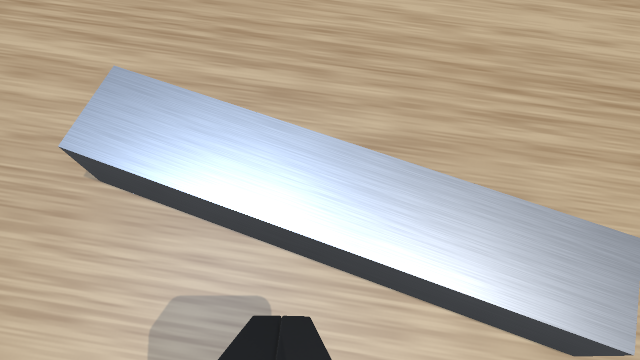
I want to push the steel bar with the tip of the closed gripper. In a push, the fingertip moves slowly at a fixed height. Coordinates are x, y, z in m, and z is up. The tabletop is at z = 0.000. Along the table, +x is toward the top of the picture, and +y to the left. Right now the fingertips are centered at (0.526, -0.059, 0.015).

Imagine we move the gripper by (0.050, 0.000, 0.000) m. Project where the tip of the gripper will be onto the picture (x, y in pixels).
(286, 169)

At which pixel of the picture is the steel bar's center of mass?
(336, 206)

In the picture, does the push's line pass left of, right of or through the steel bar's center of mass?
Left of it

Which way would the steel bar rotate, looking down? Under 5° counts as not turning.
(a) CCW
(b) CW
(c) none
b

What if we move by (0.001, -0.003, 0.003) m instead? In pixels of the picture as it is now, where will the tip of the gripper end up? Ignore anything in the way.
(290, 320)
